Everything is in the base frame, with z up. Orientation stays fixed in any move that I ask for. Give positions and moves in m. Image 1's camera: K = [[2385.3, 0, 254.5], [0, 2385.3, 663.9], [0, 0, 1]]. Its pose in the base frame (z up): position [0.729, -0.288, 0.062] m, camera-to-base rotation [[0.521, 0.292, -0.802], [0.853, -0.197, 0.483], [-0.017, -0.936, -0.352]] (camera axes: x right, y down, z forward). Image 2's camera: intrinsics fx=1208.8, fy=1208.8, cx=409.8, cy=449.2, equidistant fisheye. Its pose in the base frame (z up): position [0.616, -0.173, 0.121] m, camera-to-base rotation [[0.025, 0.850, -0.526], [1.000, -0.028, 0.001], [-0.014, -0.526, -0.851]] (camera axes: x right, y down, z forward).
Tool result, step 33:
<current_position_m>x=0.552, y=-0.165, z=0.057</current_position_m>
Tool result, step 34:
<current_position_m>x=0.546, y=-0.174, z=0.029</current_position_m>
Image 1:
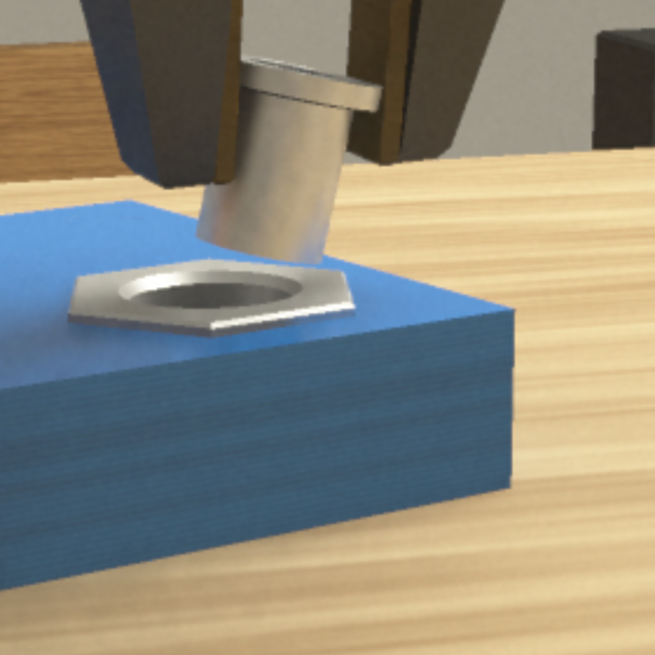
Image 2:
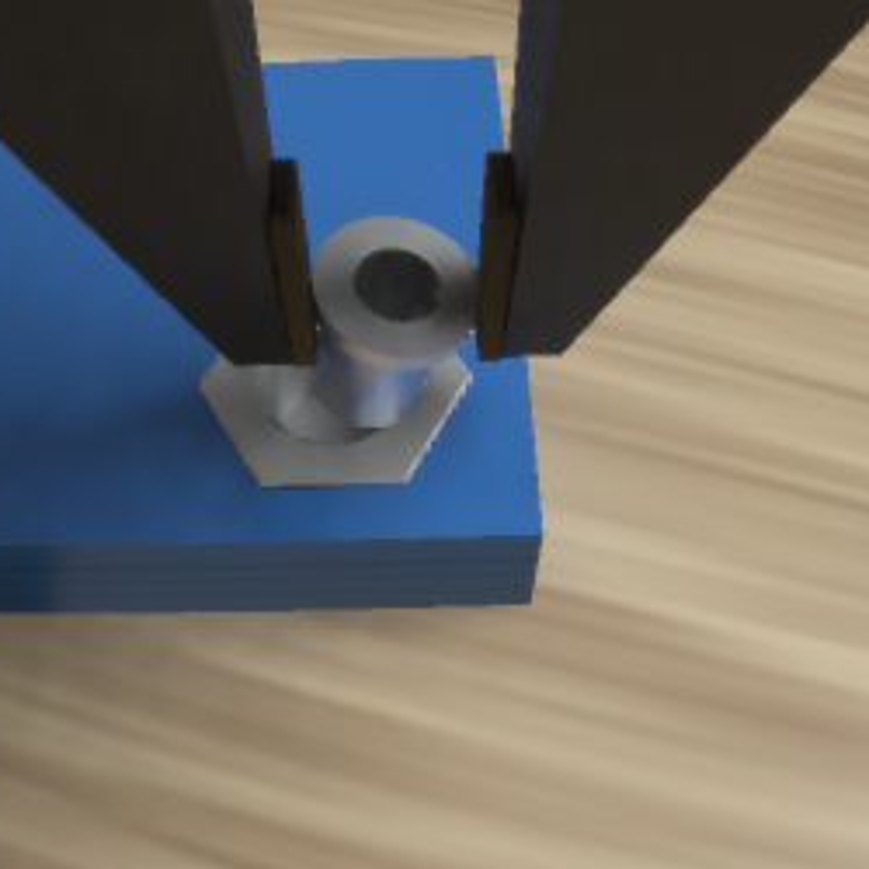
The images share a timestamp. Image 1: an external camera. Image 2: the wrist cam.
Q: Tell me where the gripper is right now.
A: x=0.546, y=-0.174, z=0.029
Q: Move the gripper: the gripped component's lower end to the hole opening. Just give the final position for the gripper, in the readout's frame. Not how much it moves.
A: x=0.543, y=-0.178, z=0.025
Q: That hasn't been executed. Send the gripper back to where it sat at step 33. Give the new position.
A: x=0.552, y=-0.165, z=0.057
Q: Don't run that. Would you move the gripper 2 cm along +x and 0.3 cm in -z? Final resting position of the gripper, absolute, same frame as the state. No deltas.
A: x=0.566, y=-0.174, z=0.026
